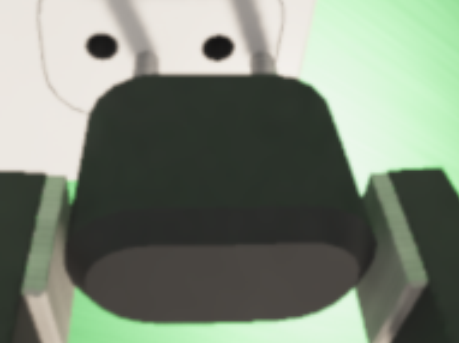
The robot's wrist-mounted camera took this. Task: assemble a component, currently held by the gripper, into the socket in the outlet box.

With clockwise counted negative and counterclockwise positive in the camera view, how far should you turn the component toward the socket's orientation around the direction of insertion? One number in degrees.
-1.8°

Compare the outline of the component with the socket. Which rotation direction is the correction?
Clockwise

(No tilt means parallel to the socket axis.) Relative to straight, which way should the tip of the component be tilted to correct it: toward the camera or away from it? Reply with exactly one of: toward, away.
toward

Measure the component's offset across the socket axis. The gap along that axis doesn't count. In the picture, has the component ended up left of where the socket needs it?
No

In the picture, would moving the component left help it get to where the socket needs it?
Yes

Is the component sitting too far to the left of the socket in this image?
No

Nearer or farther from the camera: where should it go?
nearer

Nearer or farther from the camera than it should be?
farther
